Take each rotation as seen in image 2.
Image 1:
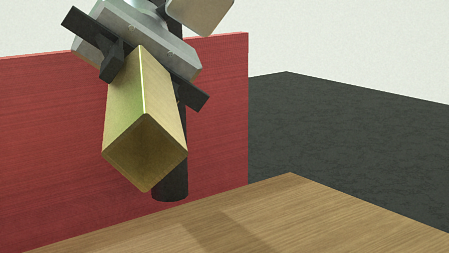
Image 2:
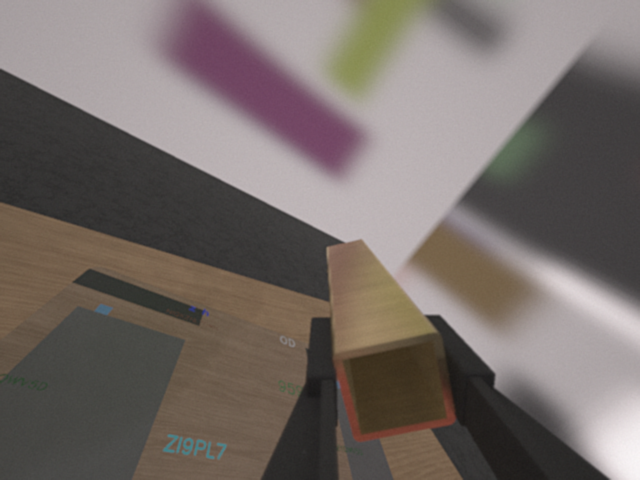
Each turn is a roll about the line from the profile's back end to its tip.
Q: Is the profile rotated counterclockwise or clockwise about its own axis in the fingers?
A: counterclockwise
